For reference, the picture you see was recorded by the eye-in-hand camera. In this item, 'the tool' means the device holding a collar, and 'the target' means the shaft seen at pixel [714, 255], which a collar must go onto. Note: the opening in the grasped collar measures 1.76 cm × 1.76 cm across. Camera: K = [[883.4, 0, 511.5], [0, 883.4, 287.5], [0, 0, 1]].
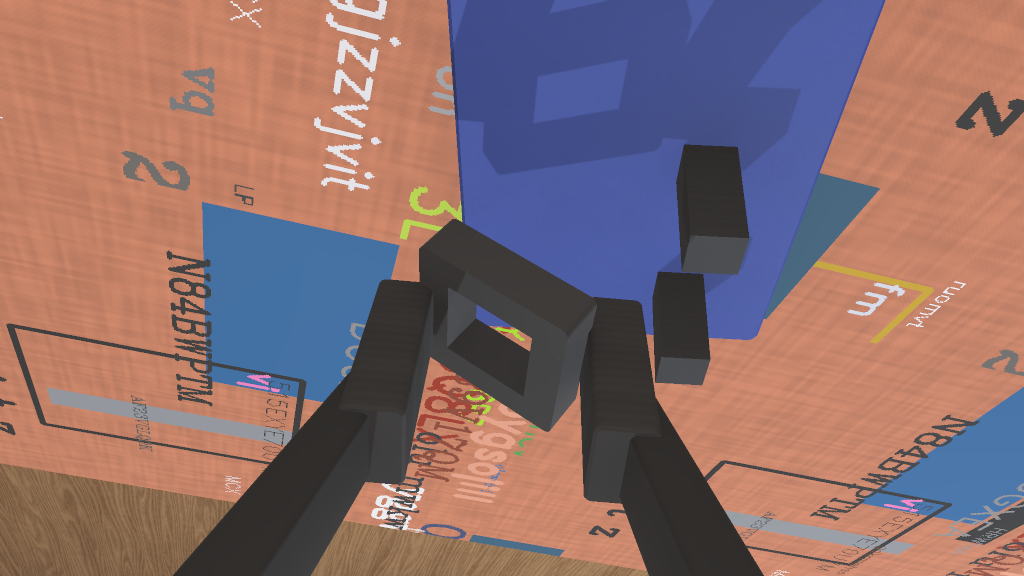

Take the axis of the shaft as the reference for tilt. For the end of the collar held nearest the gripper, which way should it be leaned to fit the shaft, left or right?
right
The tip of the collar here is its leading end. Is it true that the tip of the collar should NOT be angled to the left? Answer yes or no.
no
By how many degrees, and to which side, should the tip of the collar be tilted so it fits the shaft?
31° to the left
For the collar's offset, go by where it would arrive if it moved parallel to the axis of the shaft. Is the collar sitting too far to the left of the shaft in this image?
Yes
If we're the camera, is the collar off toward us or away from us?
away from us
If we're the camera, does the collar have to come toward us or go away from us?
toward us
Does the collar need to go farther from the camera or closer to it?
Closer to the camera, by 3.4 mm.
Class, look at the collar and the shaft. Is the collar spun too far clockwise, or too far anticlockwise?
clockwise
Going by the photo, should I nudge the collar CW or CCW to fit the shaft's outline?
Nudge it 3° CCW.
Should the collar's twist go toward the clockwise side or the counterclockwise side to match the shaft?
counterclockwise
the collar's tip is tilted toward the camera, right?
no
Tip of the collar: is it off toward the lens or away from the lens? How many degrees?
Away from the lens, 8°
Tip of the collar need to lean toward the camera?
Yes
